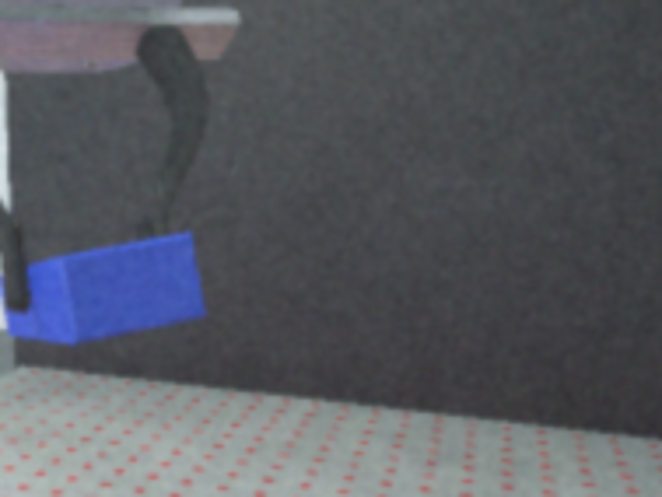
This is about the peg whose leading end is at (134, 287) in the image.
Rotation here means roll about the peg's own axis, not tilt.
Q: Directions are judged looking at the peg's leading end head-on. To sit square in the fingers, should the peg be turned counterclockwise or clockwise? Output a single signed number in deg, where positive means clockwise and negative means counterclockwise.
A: 8
